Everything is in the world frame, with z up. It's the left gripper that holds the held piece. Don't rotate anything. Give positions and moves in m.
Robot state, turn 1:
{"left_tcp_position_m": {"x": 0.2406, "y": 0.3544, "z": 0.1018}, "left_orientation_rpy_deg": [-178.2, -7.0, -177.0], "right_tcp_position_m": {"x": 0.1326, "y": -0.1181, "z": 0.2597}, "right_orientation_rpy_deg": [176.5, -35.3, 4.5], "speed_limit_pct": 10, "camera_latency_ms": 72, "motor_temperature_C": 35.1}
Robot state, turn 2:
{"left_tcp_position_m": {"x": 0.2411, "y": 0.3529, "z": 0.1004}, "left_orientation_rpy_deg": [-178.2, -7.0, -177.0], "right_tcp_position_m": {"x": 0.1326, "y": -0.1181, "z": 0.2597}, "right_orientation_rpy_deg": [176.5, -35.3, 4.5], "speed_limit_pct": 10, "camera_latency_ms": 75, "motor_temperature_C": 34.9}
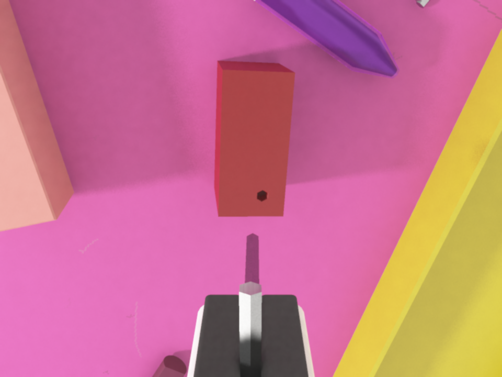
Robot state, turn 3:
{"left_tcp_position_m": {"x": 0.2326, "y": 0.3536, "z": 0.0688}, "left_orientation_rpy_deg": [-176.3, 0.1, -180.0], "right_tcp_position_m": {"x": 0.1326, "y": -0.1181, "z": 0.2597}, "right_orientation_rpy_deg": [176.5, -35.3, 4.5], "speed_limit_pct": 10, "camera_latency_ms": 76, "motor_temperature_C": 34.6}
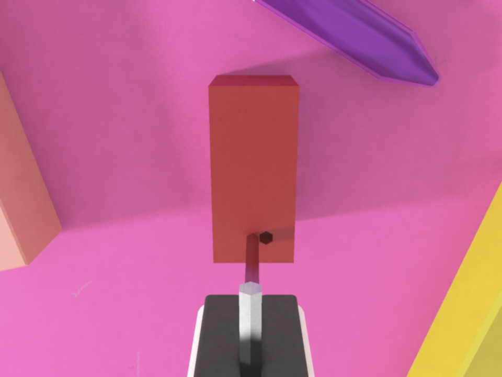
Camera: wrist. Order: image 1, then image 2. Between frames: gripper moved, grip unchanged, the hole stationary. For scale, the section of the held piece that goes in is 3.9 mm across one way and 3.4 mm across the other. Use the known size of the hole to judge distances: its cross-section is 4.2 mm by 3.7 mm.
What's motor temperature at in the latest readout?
34.6 C
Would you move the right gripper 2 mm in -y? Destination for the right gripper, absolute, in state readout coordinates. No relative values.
{"x": 0.1326, "y": -0.1201, "z": 0.2597}
